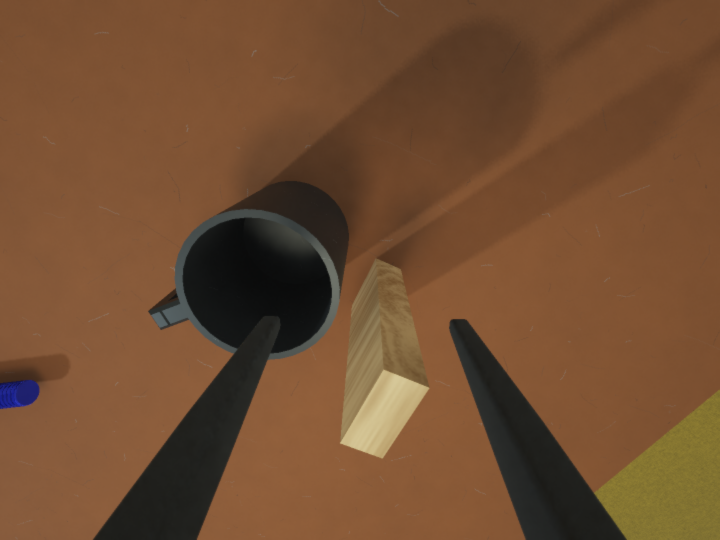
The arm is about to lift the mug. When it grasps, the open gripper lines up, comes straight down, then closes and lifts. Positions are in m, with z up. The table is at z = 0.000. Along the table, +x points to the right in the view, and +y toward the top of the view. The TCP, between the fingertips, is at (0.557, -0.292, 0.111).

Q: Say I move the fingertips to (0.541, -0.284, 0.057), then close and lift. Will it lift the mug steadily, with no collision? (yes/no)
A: yes

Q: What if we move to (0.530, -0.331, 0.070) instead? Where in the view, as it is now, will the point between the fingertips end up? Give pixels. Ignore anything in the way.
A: (314, 349)

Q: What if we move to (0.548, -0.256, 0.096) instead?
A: (340, 226)

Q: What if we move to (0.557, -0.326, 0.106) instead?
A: (364, 387)

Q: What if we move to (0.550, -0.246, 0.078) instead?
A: (348, 193)

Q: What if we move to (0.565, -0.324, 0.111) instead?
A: (381, 390)

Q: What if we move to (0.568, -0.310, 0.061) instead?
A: (383, 306)

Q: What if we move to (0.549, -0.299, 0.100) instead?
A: (344, 325)

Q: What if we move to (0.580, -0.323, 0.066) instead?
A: (405, 332)
